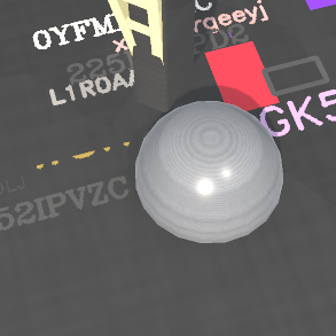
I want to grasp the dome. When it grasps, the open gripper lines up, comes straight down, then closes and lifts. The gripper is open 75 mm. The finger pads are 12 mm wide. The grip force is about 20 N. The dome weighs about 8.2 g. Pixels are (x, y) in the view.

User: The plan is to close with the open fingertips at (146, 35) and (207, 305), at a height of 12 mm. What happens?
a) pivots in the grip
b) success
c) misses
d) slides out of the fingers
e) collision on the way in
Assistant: d
